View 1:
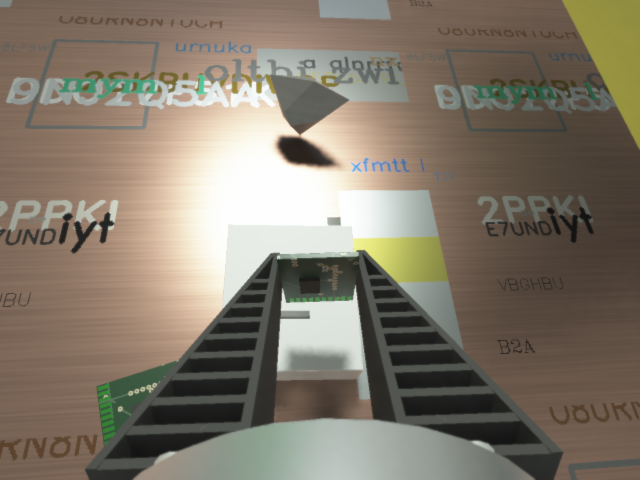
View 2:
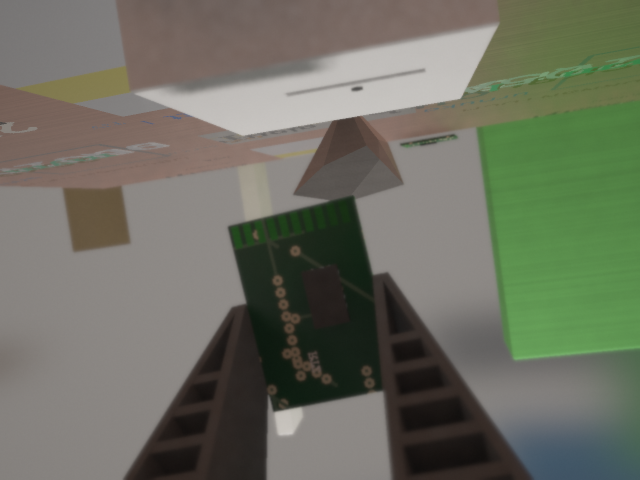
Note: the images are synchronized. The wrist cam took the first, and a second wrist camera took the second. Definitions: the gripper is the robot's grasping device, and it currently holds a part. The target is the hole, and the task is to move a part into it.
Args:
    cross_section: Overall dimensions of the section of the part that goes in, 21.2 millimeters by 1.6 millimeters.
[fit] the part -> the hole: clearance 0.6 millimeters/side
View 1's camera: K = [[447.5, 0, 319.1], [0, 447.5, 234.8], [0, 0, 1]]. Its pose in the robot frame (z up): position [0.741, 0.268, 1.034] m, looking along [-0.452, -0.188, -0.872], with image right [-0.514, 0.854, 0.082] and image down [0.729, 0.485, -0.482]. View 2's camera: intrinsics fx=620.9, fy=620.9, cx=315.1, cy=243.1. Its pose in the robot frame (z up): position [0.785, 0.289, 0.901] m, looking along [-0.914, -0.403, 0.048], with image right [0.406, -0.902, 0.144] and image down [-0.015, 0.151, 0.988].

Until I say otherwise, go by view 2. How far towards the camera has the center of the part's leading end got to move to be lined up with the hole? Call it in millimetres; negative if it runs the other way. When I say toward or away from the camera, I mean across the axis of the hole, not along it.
0.3
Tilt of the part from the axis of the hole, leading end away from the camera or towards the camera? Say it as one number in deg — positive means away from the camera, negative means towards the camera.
1
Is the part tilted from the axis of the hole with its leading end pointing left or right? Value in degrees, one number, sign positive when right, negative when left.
-5
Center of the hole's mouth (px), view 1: (278, 314)
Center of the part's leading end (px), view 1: (319, 299)
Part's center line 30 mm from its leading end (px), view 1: (318, 258)
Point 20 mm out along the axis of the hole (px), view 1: (278, 293)
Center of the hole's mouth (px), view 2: (354, 82)
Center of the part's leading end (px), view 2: (290, 210)
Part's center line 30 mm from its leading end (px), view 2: (333, 390)
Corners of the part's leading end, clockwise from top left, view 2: (226, 226), (353, 194), (354, 194), (229, 225)
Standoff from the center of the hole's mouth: 18.5 mm
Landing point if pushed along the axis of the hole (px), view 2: (273, 95)
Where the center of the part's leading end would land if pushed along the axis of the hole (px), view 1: (315, 318)
